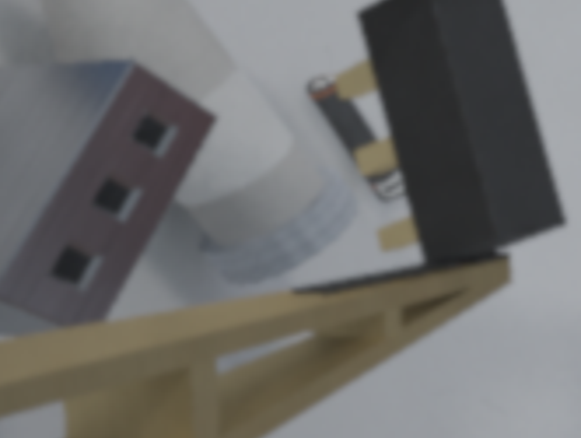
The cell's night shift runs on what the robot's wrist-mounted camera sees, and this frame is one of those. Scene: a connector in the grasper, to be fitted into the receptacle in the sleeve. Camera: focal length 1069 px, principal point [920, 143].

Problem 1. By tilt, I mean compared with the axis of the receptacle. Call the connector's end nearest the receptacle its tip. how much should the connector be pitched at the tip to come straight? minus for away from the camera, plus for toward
+9°
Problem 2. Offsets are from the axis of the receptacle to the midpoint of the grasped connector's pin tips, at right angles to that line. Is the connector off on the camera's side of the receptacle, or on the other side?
the other side
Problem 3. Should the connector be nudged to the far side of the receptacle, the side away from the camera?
No
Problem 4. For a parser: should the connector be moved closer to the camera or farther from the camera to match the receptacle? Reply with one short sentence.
It should be moved closer to the camera.
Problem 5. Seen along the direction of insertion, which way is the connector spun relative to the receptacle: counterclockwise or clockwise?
It's spun counterclockwise.
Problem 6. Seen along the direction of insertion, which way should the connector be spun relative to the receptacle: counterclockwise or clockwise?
It should be spun clockwise.
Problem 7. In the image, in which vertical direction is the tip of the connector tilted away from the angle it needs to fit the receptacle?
Down
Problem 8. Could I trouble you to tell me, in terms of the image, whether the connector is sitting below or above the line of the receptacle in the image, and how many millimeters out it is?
Above, 4.6 mm
